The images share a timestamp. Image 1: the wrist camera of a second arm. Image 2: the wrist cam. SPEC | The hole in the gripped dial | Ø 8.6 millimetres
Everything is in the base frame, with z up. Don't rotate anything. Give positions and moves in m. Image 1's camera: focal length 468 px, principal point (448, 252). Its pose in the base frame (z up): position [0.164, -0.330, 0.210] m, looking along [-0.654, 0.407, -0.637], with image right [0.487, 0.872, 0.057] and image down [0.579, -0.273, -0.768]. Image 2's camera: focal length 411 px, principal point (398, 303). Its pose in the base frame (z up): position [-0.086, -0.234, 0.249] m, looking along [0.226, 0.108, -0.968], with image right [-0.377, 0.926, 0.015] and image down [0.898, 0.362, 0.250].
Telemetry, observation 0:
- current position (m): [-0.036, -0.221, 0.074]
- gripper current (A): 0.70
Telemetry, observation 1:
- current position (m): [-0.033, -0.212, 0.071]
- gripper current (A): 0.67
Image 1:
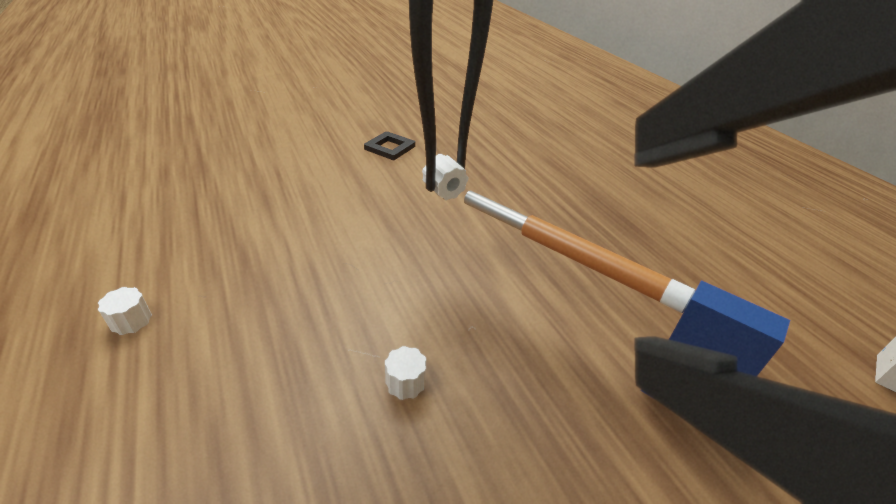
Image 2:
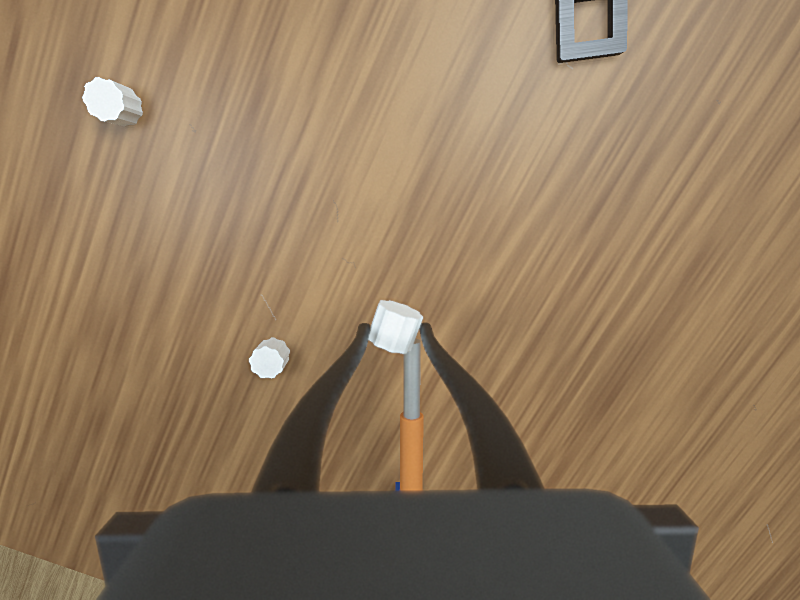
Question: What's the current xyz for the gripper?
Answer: [-0.033, -0.212, 0.071]
